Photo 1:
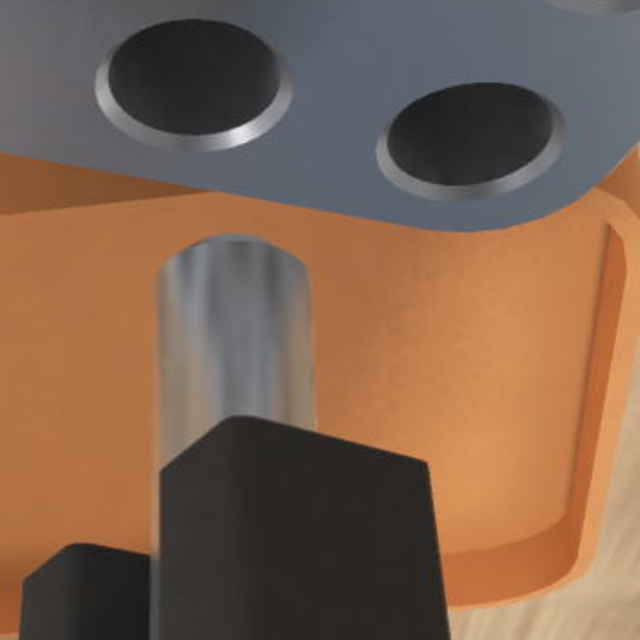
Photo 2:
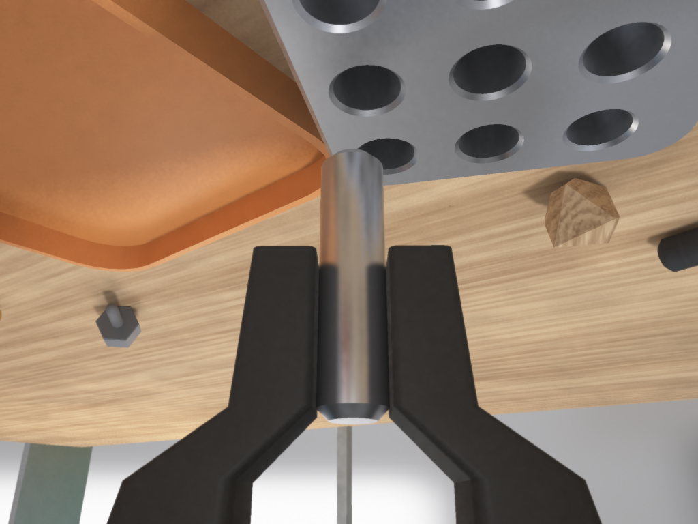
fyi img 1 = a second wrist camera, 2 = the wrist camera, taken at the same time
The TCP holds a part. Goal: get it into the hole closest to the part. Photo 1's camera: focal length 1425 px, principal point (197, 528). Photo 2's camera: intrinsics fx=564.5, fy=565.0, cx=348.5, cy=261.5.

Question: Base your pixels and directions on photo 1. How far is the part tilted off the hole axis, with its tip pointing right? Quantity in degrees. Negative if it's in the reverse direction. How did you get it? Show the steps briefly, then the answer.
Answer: Tip at (232, 263)
10 mm back along its center line: (234, 389)
If it were straight, that would be at (234, 389)
The difference has a component of 0.1 px left
At about 14.88 px/mm, that's 0.1 / 14.88 = 0.0 mm
Its back end leans asin(0.0 / 10) = 0° that way
=> 0
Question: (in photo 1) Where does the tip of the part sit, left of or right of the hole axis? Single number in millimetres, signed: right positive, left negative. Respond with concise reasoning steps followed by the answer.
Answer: Tip at (232, 263), hole at (194, 89)
Gap along the axis ≈ 11.3 mm
Pushed straight in, it lands at (230, 131)
Its miss has a component of 36.3 px right
Scale that way ≈ 13.98 px/mm
Offset = 36.3 / 13.98 = 2.6 mm
=> 2.6
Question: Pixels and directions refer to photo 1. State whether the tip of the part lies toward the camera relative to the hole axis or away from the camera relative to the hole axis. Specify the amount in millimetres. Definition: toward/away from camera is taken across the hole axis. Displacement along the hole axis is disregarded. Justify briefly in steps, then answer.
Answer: Photo 1: tip at (232, 263), hole at (194, 89)
Photo 2: tip at (352, 160), hole at (367, 92)
Let g be the gap along the axis, d the offset away from photo 1's camera, and s the offset to the right in photo 1
s ≈ 2.6 mm
In photo 1 it looks 11.6 mm out along the axis: 0.77 g + 0.64 d - 0.01 s = 11.6
In photo 2 it looks -2.9 mm across the axis (right is positive): -0.88 d + 0.47 s = -2.9
Solving: g = 11.2 mm, d = 4.7 mm
=> away, 4.7 mm
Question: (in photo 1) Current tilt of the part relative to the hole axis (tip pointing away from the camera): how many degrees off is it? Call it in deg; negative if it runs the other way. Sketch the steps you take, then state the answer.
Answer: Tip at (232, 263)
10 mm back along its center line: (234, 389)
If it were straight, that would be at (234, 389)
The difference has a component of 0.2 px toward the camera
At about 7.07 px/mm, that's 0.2 / 7.07 = 0.0 mm
Its back end leans asin(0.0 / 10) = 0° that way
=> 0
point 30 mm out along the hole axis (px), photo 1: (194, 479)
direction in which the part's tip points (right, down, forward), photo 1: [0.00, -0.92, 0.39]
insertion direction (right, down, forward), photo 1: [0.00, -0.92, 0.39]
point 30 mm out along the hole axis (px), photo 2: (369, 245)
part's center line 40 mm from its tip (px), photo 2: (352, 386)
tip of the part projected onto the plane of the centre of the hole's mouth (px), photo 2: (351, 108)
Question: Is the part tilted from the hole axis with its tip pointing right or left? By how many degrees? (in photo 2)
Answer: 0°
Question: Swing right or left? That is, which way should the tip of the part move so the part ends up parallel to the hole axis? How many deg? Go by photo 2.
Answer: 0°
